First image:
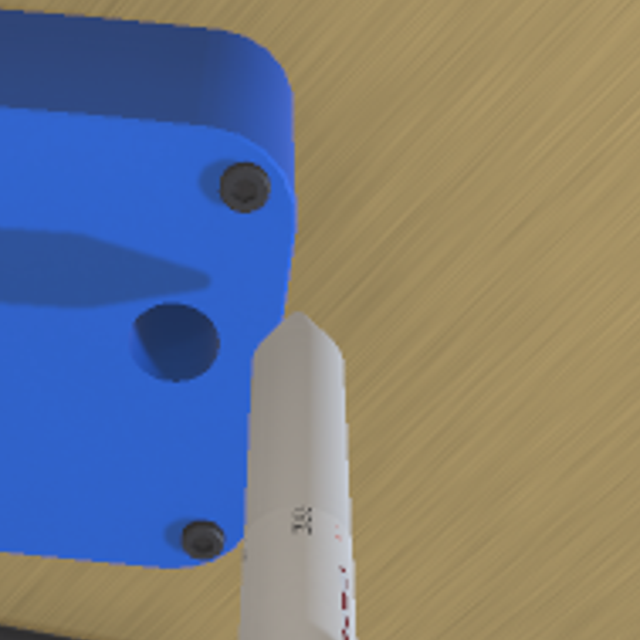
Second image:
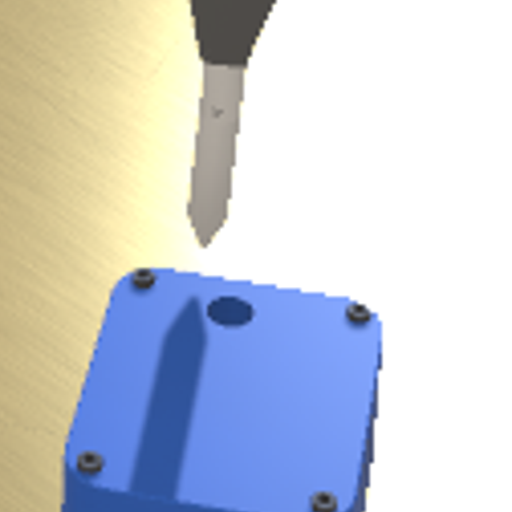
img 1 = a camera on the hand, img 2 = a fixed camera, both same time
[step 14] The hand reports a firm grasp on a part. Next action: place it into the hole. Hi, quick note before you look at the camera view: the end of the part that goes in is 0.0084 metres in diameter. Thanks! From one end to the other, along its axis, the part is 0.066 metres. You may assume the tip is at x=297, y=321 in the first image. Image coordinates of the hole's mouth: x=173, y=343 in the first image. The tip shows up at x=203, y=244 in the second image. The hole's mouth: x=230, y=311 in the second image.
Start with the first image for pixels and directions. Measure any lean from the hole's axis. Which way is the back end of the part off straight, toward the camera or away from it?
Away from the camera, by 3°.

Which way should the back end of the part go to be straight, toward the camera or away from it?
Toward the camera, by 3°.

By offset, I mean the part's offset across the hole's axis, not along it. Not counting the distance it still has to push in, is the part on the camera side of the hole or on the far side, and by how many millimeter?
On the camera side, 6.8 mm.

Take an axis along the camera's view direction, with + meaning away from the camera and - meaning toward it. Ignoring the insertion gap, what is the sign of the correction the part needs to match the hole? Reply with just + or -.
+

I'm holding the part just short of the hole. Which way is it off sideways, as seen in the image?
Right.
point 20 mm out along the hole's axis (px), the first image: x=160, y=456
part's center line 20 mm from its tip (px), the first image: x=297, y=449
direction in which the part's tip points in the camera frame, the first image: [0.00, -0.61, 0.79]
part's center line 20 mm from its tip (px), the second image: x=213, y=162
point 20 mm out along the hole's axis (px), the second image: x=235, y=227
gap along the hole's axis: 6.1 mm
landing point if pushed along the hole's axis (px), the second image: x=202, y=269
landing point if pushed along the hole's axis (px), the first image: x=296, y=291
